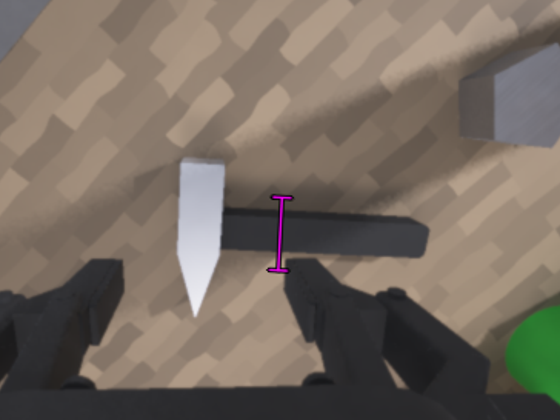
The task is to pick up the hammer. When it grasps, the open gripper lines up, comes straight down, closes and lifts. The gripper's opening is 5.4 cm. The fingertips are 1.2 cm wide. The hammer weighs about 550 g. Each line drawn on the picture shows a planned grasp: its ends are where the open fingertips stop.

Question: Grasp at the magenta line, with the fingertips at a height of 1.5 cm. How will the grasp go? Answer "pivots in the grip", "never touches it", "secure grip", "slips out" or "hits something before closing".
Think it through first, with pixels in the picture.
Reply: Open fingertips: (278, 270) and (282, 197)
Way in: clear.
The fingers overlap it by 0.6 cm from their tips.
Width at the pads: 2.5 cm
Once gripped, the pads press on it head-on.
Weight: about 550 g
Center of mass: (210, 223), 4.9 cm horizontally from the middle of where it's gripped
That's more twist than the pads can resist.
Answer: pivots in the grip
